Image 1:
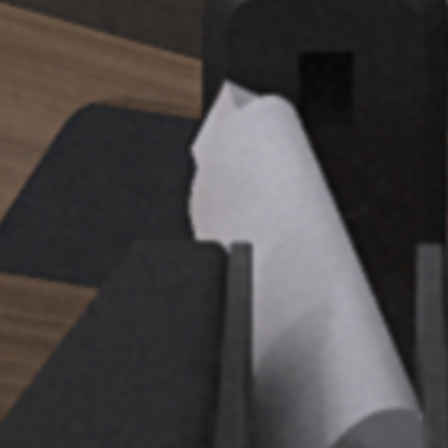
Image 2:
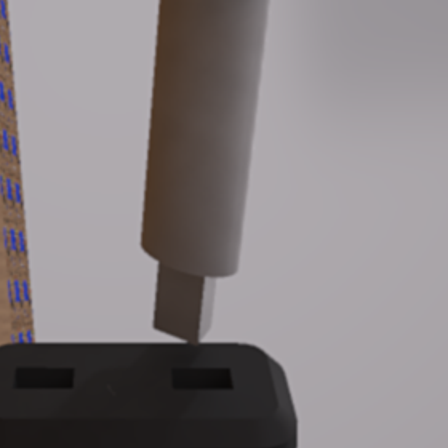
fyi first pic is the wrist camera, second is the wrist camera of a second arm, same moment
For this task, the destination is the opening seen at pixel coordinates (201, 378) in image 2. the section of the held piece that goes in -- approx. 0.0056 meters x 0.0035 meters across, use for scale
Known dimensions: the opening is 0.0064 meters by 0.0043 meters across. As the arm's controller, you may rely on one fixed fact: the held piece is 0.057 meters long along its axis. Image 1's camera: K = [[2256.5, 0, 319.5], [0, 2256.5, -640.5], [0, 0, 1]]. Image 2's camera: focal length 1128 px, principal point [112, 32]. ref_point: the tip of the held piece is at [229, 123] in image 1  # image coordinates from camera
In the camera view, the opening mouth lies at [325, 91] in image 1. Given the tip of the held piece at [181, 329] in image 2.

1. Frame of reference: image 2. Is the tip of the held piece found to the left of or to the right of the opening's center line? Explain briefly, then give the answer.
Tip at [181, 329], opening at [201, 378]
Gap along the axis ≈ 1.8 mm
Pushed straight in, it lands at [181, 344]
Its miss has a component of 20.5 px to the left
Scale that way ≈ 9.19 px/mm
Offset = 20.5 / 9.19 = 2.2 mm
Answer: left

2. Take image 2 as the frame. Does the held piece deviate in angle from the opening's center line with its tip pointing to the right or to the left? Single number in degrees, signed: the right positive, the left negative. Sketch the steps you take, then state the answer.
Tip at [181, 329]
30 mm back along its center line: [205, 87]
If it were straight, that would be at [184, 70]
The difference has a component of 21.4 px to the right
At about 9.66 px/mm, that's 21.4 / 9.66 = 2.2 mm
Its rear end leans asin(2.2 / 30) = 4° that way, so its tip points to the left
Answer: -4

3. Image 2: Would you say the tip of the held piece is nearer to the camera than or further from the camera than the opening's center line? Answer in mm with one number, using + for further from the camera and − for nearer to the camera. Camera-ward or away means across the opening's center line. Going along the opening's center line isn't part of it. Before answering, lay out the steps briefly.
Image 2: tip at [181, 329], opening at [201, 378]
Image 1: tip at [229, 123], opening at [325, 91]
Let g be the gap along the axis, d the offset away from image 2's camera, and s the offset to the right in image 2
s ≈ -2.2 mm
In image 2 it looks 5.2 mm out along the axis: 0.86 g + 0.5 d + 0.01 s = 5.2
In image 1 it looks -7.3 mm across the axis (right is positive): -1.0 d + 0.05 s = -7.3
Solving: g = 1.9 mm, d = 7.2 mm
Answer: +7.2

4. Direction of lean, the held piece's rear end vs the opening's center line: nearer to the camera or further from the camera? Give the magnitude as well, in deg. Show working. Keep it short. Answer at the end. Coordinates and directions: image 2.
If it were straight, the held piece would be seen about 62° from end-on
It's seen about 53° from end-on
Its rear end leans 62 - 53 = 9° nearer to the camera, so its tip points further from the camera
Answer: 9° nearer

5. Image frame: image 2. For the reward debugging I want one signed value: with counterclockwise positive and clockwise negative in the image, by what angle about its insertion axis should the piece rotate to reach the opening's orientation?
28°

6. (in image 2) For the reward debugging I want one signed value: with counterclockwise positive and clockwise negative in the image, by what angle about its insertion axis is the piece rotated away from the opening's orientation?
-28°

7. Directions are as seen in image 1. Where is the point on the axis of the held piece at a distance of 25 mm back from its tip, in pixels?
[273, 256]

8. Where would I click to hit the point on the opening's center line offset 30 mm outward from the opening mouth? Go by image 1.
[322, 281]

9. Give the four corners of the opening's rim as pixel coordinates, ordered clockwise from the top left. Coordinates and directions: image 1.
[297, 51], [354, 51], [353, 132], [297, 131]

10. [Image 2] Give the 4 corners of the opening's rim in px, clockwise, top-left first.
[171, 367], [230, 367], [233, 389], [172, 389]

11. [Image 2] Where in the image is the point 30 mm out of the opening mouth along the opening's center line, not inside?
[205, 106]

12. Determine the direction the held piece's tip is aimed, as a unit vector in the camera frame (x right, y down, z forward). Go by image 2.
[-0.06, 0.92, 0.38]

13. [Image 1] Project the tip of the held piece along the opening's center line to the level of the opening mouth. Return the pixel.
[230, 113]
